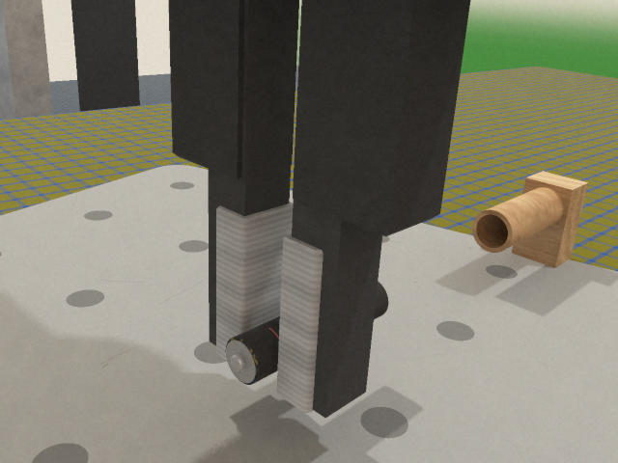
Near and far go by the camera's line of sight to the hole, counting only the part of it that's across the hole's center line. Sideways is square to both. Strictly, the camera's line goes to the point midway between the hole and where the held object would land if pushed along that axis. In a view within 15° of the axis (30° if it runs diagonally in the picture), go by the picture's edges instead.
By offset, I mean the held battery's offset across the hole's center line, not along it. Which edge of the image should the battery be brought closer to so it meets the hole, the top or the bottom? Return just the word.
top
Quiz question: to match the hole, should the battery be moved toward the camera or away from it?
Away from it
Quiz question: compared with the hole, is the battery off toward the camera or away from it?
Toward it
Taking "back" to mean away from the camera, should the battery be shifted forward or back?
back
